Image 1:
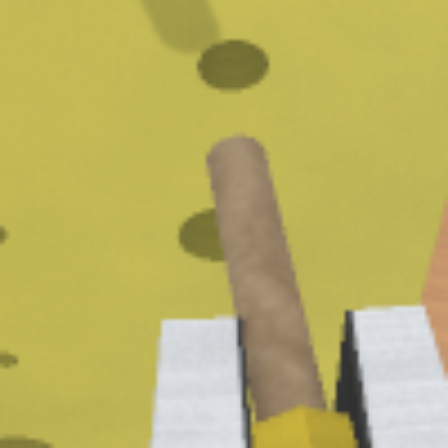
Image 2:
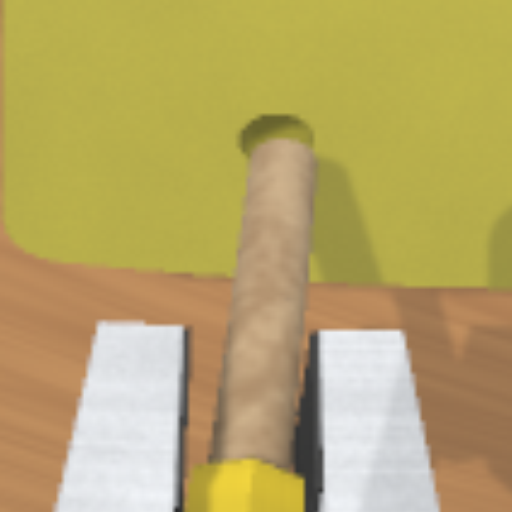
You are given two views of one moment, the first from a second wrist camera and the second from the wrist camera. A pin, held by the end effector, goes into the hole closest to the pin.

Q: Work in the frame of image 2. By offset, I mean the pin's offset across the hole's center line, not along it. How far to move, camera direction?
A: 6.3 mm away from the camera.
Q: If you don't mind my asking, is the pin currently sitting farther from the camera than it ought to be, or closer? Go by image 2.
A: closer
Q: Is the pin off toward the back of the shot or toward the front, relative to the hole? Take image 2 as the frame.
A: Toward the front
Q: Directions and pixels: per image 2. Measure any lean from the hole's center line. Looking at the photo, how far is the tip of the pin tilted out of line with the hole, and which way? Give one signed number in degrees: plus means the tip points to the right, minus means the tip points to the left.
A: 5°
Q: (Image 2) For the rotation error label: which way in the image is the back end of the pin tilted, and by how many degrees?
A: Left, 5°
